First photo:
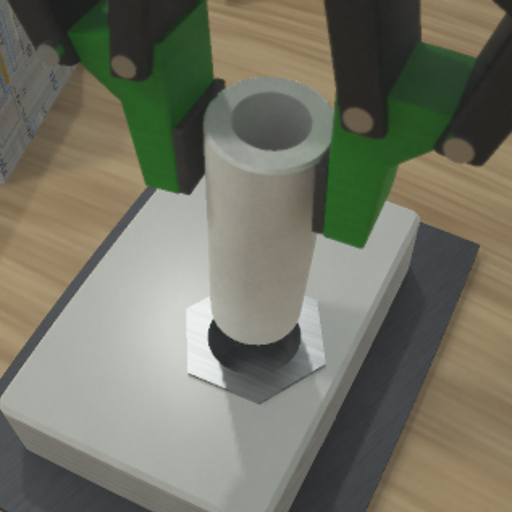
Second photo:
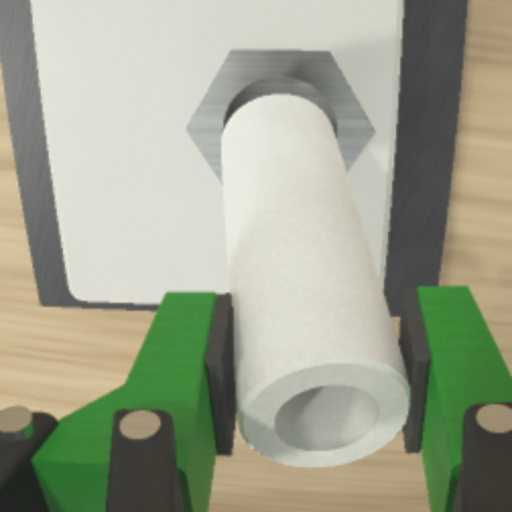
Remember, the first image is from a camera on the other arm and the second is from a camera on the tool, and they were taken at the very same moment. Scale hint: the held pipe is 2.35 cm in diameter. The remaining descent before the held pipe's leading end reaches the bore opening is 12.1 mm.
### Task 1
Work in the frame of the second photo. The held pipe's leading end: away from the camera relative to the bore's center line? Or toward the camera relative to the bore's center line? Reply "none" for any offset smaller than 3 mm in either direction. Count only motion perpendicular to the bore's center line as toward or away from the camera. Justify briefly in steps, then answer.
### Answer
The second photo: leading end at x=278, y=145, bore at x=280, y=130
The first photo: leading end at x=256, y=303, bore at x=254, y=335
Let g be the gap along the axis, d the offset away from the second photo's camera, and s the offset to the right in the second photo
s ≈ -0.2 mm
In the second photo it looks 2.9 mm out along the axis: 0.37 g + 0.93 d = 2.9
In the first photo it looks 8.2 mm out along the axis: 0.57 g - 0.7 d - 0.43 s = 8.2
Solving: g = 12.1 mm, d = -1.7 mm
Answer: none
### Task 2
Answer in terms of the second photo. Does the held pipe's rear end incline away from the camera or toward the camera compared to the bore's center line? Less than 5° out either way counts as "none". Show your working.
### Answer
If it were straight, the held pipe would be seen about 23° from end-on
It's seen about 31° from end-on
Its rear end leans 31 - 23 = 8° away from the camera, so its leading end points toward the camera
Answer: away
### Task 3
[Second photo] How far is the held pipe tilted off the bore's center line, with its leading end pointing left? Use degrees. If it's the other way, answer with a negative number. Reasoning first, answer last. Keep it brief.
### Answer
Leading end at x=278, y=145
50 mm back along its center line: x=308, y=311
If it were straight, that would be at x=267, y=278
The difference has a component of 44.1 px right
At about 6.67 px/mm, that's 44.1 / 6.67 = 6.6 mm
Its rear end leans asin(6.6 / 50) = 8° that way, so its leading end points left
Answer: +8
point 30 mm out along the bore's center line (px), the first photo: x=251, y=264
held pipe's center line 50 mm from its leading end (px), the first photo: x=265, y=190
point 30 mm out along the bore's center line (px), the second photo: x=275, y=191
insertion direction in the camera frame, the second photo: [0.06, -0.46, 0.89]
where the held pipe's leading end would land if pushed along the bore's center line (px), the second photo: x=279, y=123
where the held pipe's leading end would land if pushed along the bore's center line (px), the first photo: x=256, y=330
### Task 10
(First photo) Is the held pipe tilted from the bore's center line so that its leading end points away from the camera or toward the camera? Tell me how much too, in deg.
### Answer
away, 10°
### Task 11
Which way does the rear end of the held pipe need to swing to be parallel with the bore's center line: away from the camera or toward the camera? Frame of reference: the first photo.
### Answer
away
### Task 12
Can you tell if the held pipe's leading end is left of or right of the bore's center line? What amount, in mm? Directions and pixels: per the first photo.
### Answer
right, 0.7 mm
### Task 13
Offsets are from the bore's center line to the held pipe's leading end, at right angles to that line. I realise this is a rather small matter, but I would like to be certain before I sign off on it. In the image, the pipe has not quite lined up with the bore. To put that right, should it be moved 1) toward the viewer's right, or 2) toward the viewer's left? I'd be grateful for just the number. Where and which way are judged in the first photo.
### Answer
2
